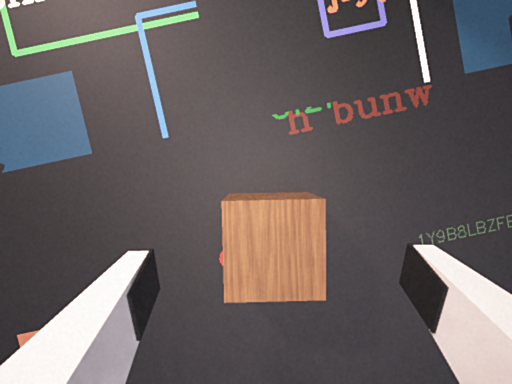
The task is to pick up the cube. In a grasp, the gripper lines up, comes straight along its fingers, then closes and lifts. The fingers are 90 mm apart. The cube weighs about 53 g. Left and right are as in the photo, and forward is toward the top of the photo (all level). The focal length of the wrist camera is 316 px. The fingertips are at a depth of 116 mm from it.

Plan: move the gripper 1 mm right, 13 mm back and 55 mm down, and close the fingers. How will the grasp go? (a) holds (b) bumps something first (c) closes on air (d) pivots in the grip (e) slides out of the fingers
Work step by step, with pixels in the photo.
Open fingertips: (189, 260) and (354, 256)
Their height above the table: 10 mm
Way in: clear.
The fingers overlap it by 35 mm from their tips.
Width at the pads: 44 mm
Once gripped, the pads press on it head-on.
Weight: about 53 g
Center of mass: (271, 240)
The pads can hold that.
Answer: a
